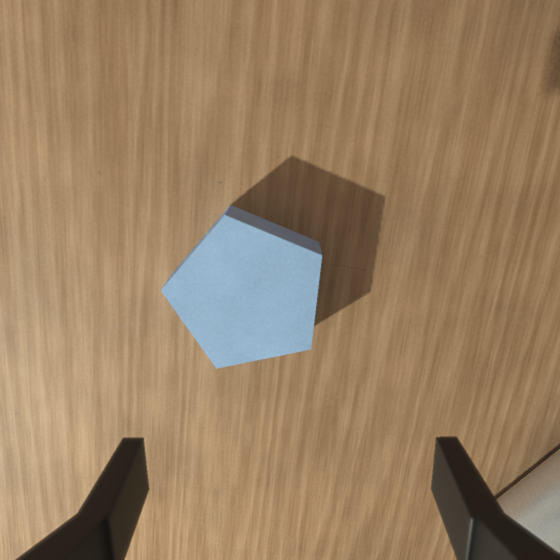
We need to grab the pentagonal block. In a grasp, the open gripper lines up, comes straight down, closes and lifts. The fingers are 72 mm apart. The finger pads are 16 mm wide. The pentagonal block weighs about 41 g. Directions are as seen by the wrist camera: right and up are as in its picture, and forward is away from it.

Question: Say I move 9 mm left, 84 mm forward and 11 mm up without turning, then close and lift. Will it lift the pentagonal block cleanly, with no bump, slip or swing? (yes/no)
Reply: no

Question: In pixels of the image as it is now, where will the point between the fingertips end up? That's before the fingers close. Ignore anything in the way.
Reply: [263, 367]

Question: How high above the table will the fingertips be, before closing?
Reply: 10 mm
